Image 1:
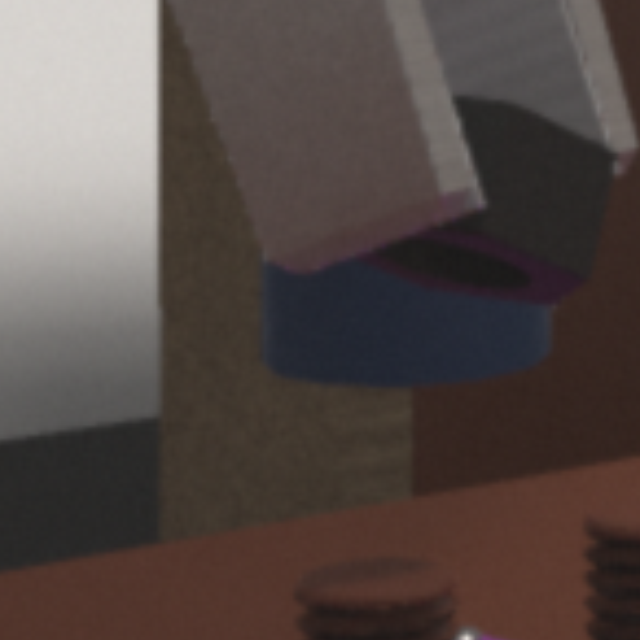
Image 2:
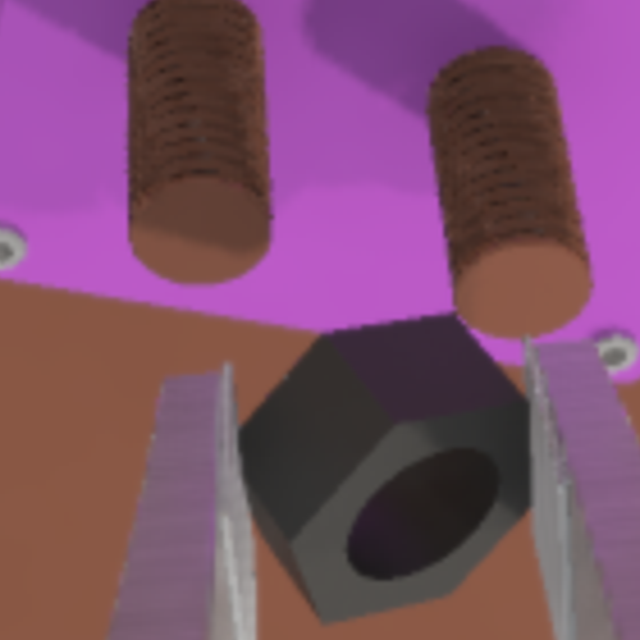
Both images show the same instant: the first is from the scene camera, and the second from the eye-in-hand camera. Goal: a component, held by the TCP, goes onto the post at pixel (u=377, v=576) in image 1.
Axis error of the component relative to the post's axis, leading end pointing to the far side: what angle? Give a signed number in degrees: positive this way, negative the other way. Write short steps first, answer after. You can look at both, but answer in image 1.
If it were straight, the component would be seen about 82° from end-on
It's seen about 103° from end-on
Its tail end leans 103 - 82 = 21° to the far side, so its leading end points to the near side
Answer: -21

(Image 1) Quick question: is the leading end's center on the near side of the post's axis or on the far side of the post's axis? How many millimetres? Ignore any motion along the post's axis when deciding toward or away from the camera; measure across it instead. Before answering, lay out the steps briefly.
Image 1: leading end at (451, 263), post at (377, 576)
Image 2: leading end at (352, 421), post at (200, 237)
Let g be the gap along the axis, d the offset away from image 1's camera, and s the offset to the right in image 1
s ≈ 5.6 mm
In image 1 it looks 22.5 mm out along the axis: 0.97 g + 0.24 d = 22.5
In image 2 it looks 10.6 mm across the axis (right is positive): 0.8 d + 0.6 s = 10.6
Solving: g = 21.0 mm, d = 9.0 mm
Answer: 9.0 mm to the far side

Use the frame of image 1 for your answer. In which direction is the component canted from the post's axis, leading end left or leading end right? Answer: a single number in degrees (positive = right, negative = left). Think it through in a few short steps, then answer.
Leading end at (451, 263)
10 mm back along its center line: (482, 137)
If it were straight, that would be at (450, 130)
The difference has a component of 33.0 px right
At about 13.21 px/mm, that's 33.0 / 13.21 = 2.5 mm
Its tail end leans asin(2.5 / 10) = 14° that way, so its leading end points left
Answer: -14
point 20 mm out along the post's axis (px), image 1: (375, 297)
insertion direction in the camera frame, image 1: [0.01, 1.00, -0.04]
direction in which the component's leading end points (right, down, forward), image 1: [-0.20, 0.89, -0.42]
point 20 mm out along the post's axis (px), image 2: (206, 424)
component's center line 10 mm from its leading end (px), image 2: (422, 513)
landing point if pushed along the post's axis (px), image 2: (334, 224)
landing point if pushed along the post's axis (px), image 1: (453, 543)

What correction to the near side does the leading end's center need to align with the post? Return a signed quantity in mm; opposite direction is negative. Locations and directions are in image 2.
-0.5

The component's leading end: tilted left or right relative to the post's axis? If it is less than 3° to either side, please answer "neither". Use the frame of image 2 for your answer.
left

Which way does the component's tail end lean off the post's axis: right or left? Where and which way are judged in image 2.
right
